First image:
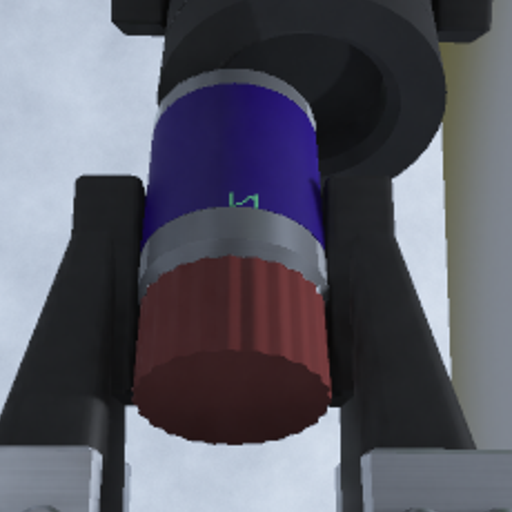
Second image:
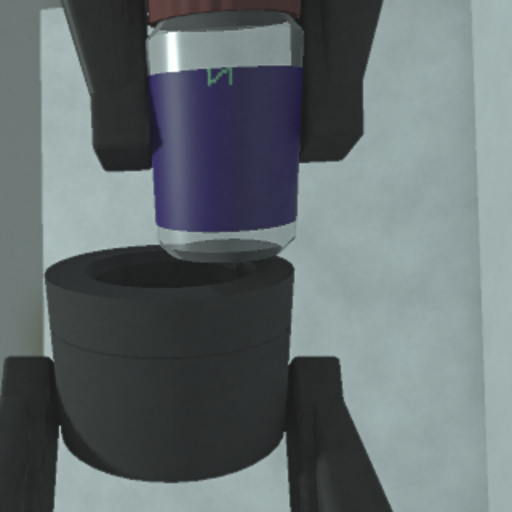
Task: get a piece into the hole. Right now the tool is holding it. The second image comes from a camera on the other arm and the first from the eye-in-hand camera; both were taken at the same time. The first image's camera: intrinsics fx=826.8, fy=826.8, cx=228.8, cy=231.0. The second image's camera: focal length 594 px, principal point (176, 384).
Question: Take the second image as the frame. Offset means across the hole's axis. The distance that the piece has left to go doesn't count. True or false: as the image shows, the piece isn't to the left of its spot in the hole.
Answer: True
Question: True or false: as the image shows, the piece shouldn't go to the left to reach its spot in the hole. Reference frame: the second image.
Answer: False
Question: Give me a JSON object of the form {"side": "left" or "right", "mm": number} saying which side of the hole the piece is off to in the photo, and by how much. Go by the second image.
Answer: {"side": "right", "mm": 9.6}
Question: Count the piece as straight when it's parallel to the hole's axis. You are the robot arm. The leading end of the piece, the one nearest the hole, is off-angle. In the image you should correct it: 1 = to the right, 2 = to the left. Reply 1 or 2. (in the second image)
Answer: 2
